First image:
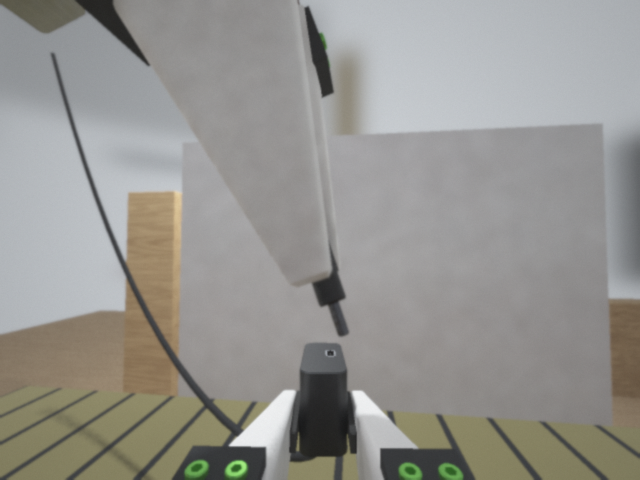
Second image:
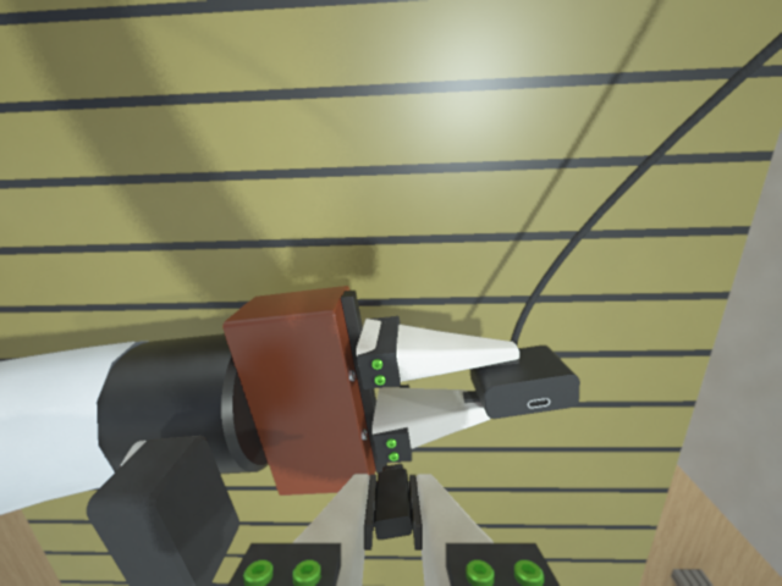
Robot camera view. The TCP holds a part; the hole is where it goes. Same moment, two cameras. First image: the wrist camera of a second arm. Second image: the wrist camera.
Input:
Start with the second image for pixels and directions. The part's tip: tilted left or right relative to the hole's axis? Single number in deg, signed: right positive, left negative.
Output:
-5

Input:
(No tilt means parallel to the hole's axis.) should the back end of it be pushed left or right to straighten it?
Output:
left

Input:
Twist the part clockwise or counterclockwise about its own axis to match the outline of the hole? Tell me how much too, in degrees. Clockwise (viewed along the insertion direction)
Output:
Clockwise, 1 deg

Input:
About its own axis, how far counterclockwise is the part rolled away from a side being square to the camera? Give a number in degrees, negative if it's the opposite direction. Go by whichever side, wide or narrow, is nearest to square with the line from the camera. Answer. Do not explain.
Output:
+10

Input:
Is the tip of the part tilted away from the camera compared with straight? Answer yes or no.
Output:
yes

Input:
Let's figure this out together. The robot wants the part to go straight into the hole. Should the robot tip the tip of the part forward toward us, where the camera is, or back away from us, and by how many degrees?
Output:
Forward toward us, 19 degrees.

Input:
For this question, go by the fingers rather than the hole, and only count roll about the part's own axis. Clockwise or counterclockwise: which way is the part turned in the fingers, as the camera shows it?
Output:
counterclockwise

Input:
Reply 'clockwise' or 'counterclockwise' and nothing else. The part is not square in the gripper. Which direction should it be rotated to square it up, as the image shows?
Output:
clockwise
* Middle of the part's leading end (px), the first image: (342, 332)
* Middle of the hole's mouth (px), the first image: (330, 353)
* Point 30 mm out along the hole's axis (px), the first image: (330, 284)
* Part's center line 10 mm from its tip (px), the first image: (327, 287)
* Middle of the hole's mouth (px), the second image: (538, 403)
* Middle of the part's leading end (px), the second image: (392, 467)
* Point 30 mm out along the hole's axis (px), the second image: (574, 455)
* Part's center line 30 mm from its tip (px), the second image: (393, 518)
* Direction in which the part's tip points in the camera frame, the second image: [0.00, 0.00, 1.00]
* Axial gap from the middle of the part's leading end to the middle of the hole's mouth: 23 mm
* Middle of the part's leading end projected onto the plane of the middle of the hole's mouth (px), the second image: (391, 425)
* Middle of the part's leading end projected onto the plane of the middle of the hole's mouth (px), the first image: (343, 446)
